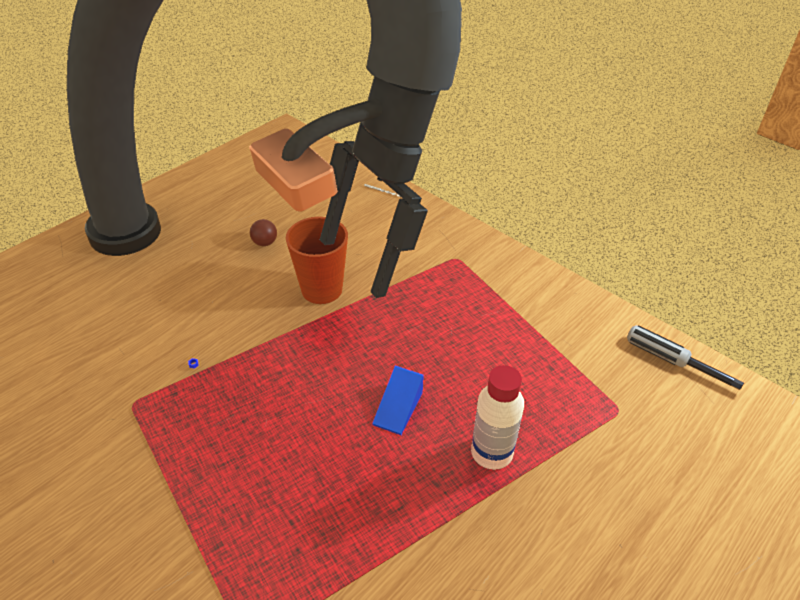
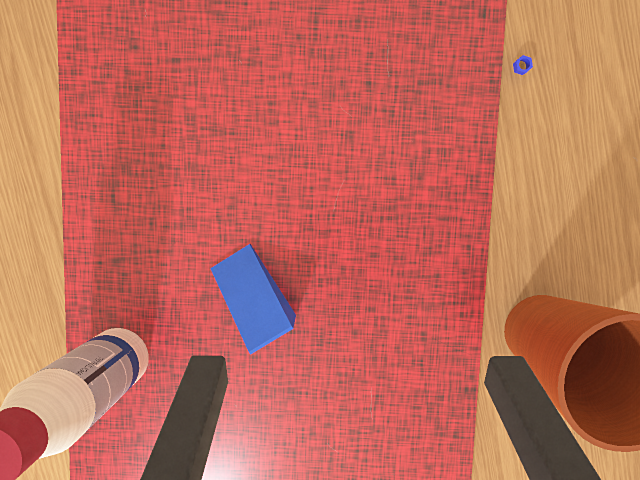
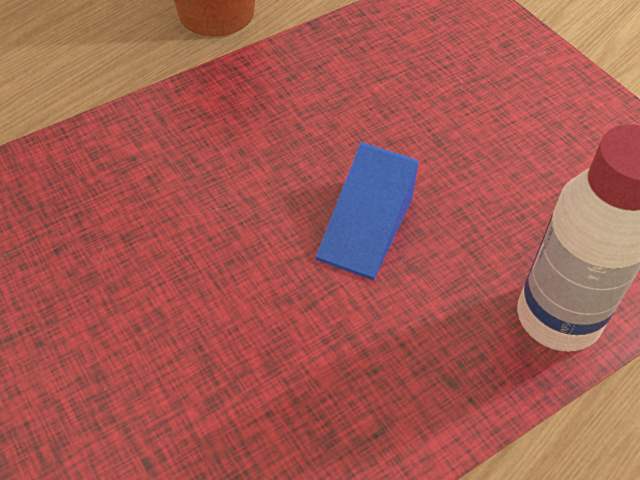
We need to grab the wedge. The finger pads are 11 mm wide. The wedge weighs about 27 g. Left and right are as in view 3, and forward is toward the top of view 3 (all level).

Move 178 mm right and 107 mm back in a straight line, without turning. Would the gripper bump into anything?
No.
